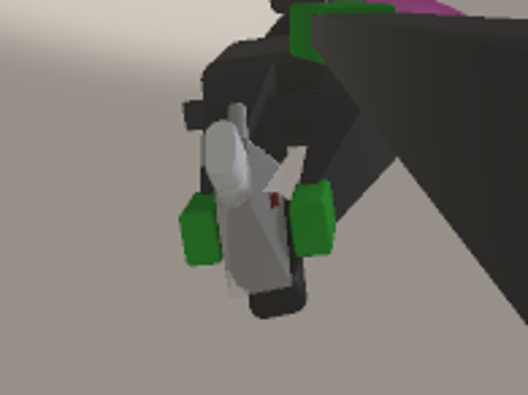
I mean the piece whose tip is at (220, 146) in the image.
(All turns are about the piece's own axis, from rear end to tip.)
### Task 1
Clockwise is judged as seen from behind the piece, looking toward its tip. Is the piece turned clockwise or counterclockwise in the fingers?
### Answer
clockwise
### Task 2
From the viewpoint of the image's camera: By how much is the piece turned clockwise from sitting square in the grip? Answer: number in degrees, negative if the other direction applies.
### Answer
-7
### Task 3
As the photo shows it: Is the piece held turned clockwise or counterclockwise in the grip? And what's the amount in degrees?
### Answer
7° counterclockwise
